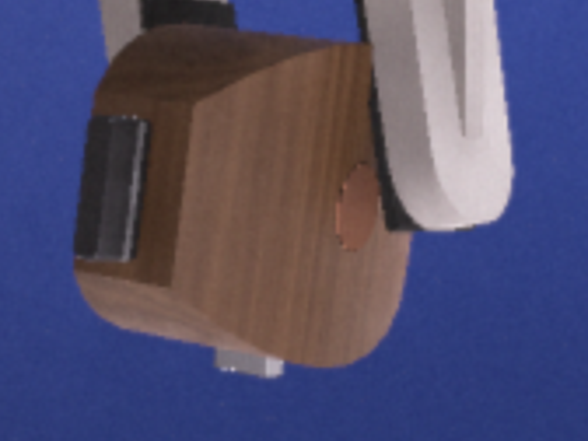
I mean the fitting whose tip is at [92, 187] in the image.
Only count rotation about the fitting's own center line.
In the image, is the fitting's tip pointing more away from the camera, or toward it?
Toward
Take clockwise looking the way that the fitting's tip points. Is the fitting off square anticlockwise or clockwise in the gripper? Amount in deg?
Anticlockwise, 18 degrees
